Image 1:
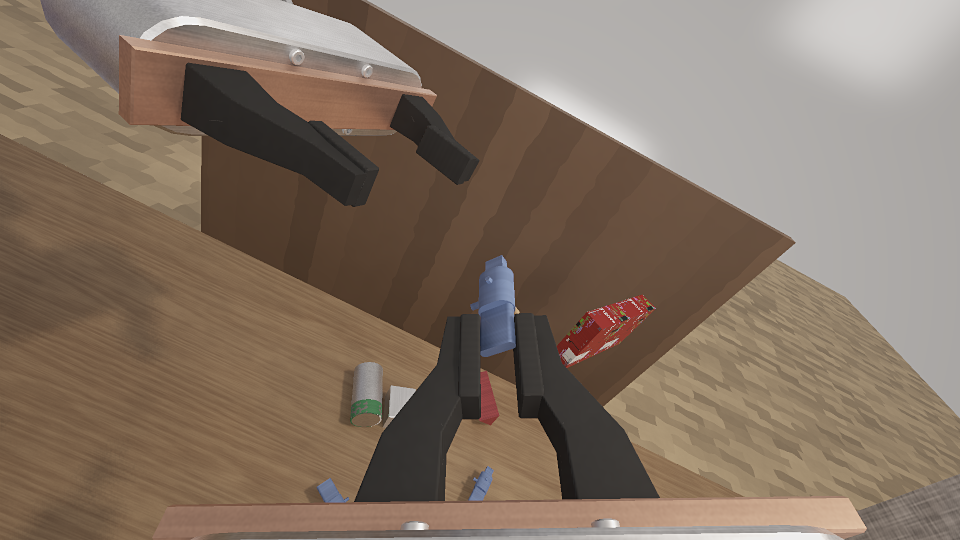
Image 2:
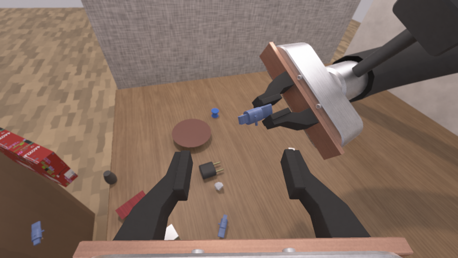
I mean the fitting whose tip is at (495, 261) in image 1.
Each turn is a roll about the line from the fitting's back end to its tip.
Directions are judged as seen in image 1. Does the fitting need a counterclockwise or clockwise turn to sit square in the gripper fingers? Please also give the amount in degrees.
clockwise, 31 degrees

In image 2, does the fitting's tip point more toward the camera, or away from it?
toward

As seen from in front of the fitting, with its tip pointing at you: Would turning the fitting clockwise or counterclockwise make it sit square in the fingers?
counterclockwise
